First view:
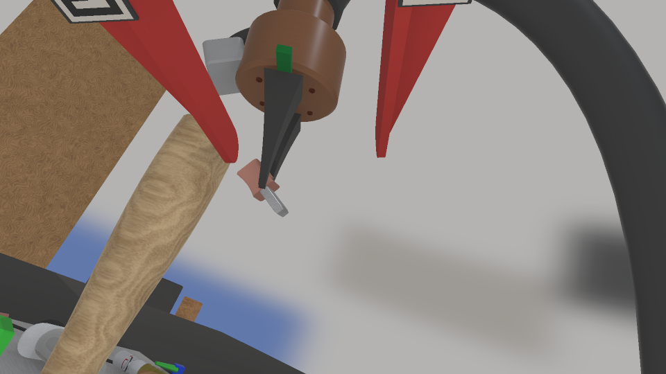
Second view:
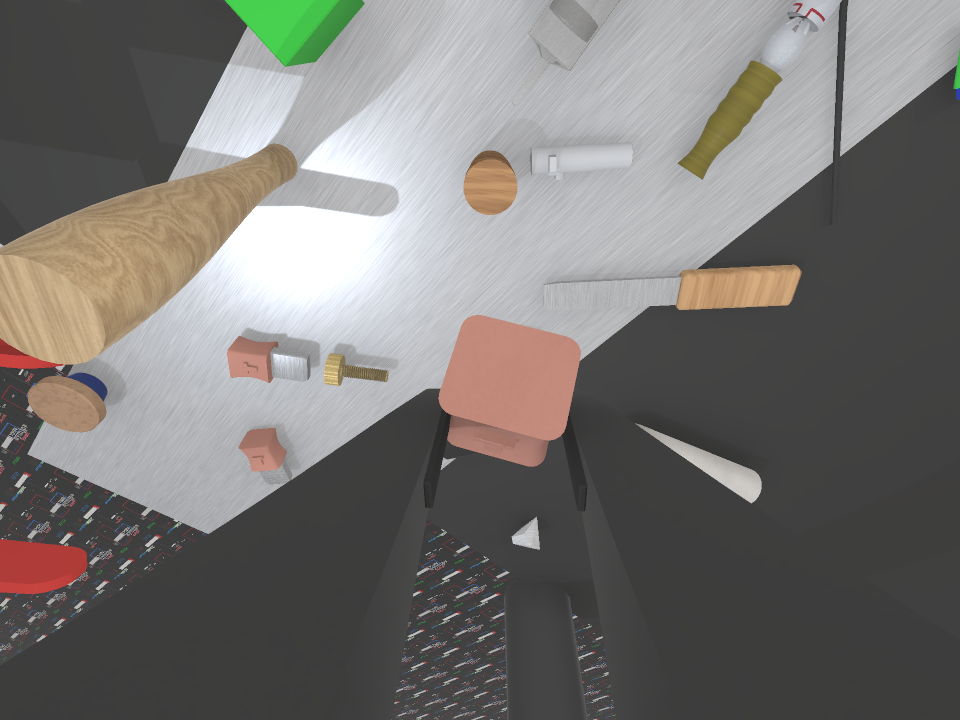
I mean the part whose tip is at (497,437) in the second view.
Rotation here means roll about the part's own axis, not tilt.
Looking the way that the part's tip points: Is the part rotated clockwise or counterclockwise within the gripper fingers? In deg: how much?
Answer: Clockwise, 14°
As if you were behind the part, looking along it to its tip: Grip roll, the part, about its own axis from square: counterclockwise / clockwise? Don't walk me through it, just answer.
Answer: Clockwise
